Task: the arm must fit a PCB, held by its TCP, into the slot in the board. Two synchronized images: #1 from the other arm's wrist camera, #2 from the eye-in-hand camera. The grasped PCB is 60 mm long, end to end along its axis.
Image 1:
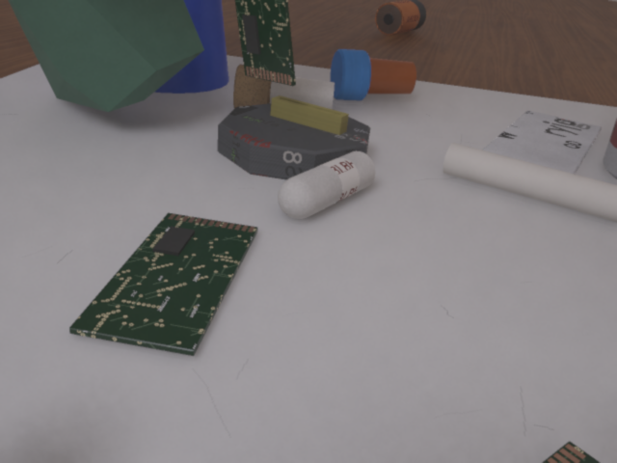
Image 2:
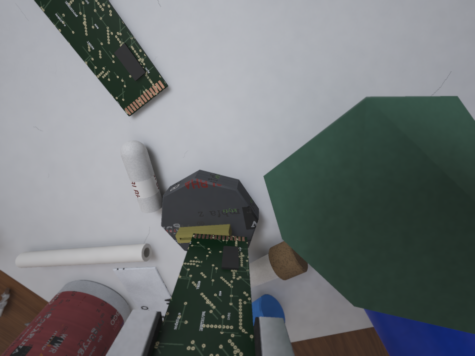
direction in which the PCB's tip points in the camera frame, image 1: [0.09, 0.86, 0.50]
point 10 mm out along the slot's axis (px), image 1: [312, 80]
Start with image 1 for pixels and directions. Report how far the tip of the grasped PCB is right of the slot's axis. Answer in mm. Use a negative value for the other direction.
-16.0
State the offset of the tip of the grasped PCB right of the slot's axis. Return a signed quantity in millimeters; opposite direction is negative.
-16.0
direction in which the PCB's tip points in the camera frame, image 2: [0.00, -0.33, 0.95]
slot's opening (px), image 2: [202, 237]
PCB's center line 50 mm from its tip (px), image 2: [206, 337]
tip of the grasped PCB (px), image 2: [220, 236]
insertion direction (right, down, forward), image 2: [0.11, -0.47, 0.88]
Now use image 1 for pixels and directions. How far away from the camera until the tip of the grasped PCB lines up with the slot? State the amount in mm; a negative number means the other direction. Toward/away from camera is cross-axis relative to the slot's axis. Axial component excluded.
-0.4
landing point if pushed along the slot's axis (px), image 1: [268, 101]
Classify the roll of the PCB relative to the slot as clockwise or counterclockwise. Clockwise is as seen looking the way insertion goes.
clockwise
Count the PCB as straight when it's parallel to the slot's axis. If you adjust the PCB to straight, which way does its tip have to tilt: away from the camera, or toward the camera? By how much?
Toward the camera, 3 degrees
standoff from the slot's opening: 8.2 mm
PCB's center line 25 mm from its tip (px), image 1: [261, 12]
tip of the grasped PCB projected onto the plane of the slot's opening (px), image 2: [222, 225]
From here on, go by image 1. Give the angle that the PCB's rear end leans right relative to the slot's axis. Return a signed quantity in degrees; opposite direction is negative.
-11
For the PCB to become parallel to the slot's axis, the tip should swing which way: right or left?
left
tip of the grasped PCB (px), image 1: [269, 80]
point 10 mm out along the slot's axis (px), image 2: [197, 251]
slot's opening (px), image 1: [309, 105]
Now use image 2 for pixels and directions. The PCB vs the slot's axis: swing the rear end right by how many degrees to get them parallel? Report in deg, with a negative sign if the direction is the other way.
-3
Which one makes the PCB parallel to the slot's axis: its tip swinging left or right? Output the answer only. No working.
right
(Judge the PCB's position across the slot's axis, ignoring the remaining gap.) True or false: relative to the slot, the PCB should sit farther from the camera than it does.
True
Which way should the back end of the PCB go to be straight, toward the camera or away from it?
Away from the camera, by 10°.
